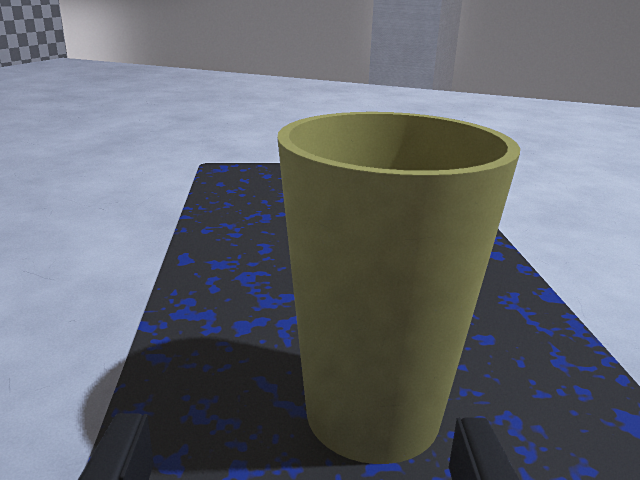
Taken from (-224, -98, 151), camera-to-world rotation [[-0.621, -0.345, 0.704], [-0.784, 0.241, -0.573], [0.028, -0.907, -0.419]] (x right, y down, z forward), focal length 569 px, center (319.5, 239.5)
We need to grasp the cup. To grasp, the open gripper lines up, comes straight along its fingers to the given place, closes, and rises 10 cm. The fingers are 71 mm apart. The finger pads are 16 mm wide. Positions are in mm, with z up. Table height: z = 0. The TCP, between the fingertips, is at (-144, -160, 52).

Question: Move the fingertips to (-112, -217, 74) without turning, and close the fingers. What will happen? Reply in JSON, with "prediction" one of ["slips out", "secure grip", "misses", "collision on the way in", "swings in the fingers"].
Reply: {"prediction": "secure grip"}

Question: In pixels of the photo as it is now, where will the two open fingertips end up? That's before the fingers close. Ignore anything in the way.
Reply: (277, 247) and (500, 251)

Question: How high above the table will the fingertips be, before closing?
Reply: 74 mm

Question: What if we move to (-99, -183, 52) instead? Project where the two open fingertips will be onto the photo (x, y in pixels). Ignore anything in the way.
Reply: (163, 321) and (388, 325)

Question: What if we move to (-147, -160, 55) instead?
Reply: (157, 437) and (466, 440)

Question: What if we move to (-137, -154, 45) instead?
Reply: (121, 456) and (413, 459)
